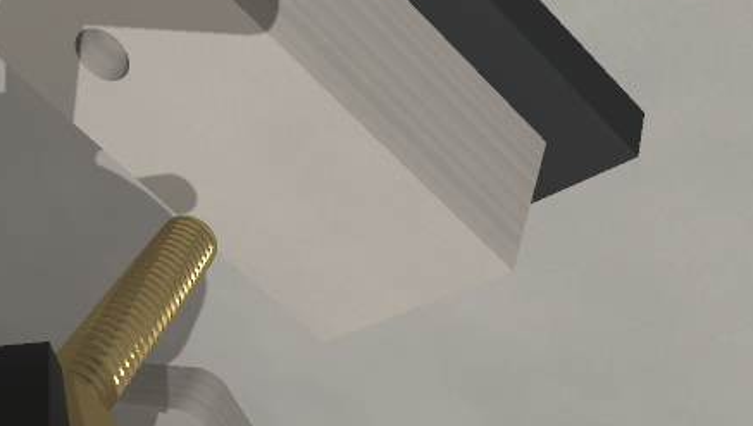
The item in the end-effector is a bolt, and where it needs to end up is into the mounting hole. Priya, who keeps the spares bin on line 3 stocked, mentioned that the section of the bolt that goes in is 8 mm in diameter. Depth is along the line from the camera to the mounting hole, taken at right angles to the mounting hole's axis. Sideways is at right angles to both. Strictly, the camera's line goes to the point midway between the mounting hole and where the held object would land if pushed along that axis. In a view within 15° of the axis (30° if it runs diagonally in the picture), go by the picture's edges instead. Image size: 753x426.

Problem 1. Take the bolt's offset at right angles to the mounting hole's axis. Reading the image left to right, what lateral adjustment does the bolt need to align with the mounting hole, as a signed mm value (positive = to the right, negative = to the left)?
-23.8 mm
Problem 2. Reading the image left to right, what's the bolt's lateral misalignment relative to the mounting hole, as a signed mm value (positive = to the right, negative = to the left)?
+23.8 mm
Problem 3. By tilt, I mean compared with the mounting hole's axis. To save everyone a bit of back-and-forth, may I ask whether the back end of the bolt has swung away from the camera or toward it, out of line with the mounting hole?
Toward
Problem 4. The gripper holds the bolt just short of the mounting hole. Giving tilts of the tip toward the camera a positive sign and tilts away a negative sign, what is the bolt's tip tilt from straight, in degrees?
-16.5°
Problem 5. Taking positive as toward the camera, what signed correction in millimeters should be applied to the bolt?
+1.8 mm
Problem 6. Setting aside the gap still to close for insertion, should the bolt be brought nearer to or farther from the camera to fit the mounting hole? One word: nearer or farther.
nearer
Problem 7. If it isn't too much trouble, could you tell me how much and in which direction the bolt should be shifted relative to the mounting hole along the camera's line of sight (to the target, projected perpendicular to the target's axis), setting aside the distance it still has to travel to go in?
1.8 mm toward the camera
